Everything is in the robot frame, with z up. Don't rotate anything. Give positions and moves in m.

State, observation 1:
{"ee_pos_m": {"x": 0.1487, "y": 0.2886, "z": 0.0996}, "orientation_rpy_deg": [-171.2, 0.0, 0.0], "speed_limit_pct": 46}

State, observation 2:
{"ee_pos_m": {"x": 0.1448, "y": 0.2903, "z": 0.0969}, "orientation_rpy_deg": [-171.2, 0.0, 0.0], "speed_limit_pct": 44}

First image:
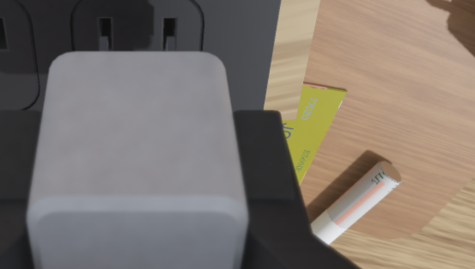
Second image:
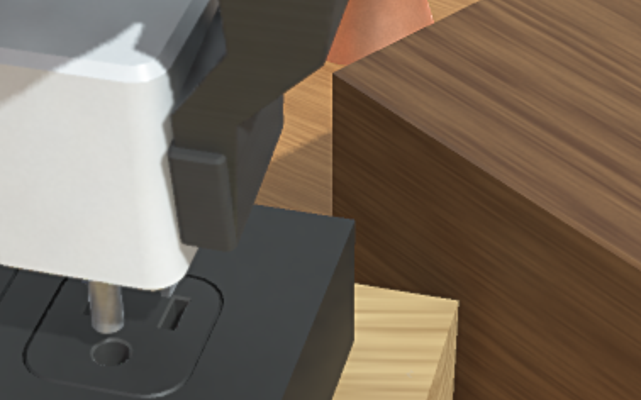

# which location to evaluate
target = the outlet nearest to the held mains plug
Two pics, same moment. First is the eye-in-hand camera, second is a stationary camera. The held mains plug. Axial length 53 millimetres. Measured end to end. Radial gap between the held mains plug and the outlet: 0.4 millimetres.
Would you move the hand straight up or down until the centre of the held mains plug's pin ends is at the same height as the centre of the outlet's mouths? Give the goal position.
{"x": 0.1448, "y": 0.2903, "z": 0.0915}
